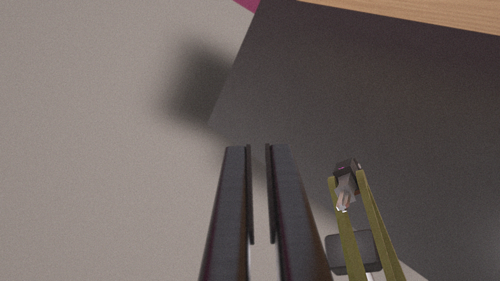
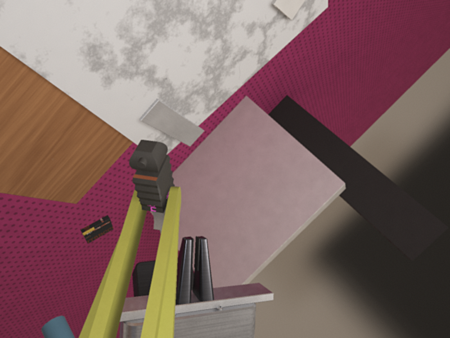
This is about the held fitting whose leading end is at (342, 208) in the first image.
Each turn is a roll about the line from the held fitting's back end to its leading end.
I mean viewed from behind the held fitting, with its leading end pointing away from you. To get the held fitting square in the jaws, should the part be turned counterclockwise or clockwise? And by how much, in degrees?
9 deg counterclockwise
